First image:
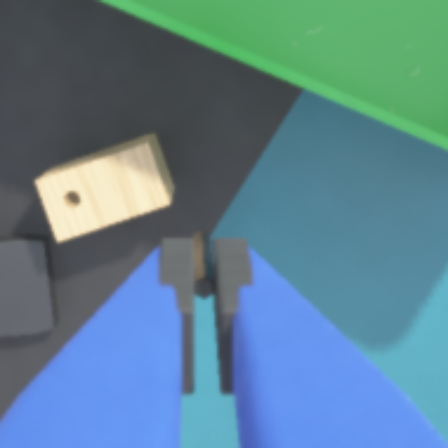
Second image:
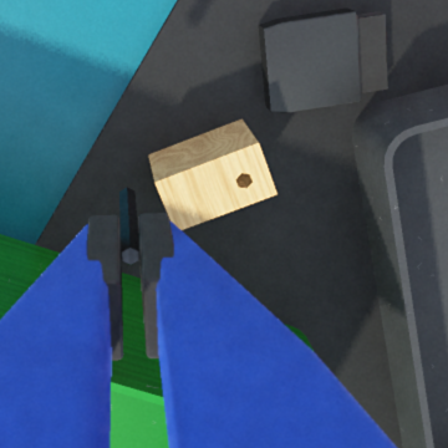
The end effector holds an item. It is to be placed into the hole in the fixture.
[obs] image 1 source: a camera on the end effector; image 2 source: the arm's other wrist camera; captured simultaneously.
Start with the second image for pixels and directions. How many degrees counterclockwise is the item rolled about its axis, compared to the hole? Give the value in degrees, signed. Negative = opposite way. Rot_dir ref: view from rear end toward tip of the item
-19
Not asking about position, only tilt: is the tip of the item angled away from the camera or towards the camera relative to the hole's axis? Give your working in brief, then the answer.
Tip at (127,195)
30 mm back along its center line: (130,249)
If it were straight, that would be at (134,252)
The difference has a component of 4.7 px towards the camera
At about 3.97 px/mm, that's 4.7 / 3.97 = 1.2 mm
Its rear end leans asin(1.2 / 30) = 2° that way, so its tip points away from the camera
So: Away
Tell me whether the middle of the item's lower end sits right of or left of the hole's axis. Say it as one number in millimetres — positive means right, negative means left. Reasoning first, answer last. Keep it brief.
Tip at (127,195), hole at (244,180)
Gap along the axis ≈ 17.5 mm
Pushed straight in, it lands at (124,169)
Its miss has a component of 109.9 px left
Scale that way ≈ 3.35 px/mm
Offset = 109.9 / 3.35 = 32.8 mm
So: -32.8
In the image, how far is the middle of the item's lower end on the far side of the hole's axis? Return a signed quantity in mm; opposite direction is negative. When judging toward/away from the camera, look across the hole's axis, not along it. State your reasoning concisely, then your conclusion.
The second image: tip at (127,195), hole at (244,180)
The first image: tip at (201,238), hole at (72,199)
Let g be the gap along the axis, d the offset away from the second image's camera, and s the offset to the right in the second image
s ≈ -32.8 mm
In the second image it looks -11.1 mm out along the axis: 0.46 g + 0.87 d + 0.16 s = -11.1
In the first image it looks -13.9 mm out along the axis: 0.29 g - 0.49 d + 0.82 s = -13.9
Solving: g = 17.7 mm, d = -16.1 mm
So: -16.1
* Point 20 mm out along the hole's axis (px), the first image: (56,217)
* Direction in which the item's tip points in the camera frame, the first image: [0.00, -0.10, 0.99]
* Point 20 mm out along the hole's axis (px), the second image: (261,211)
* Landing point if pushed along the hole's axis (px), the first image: (202,221)
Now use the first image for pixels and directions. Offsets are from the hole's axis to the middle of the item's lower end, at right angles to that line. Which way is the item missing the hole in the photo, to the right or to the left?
It's missing it to the right.
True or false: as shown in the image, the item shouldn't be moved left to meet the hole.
False
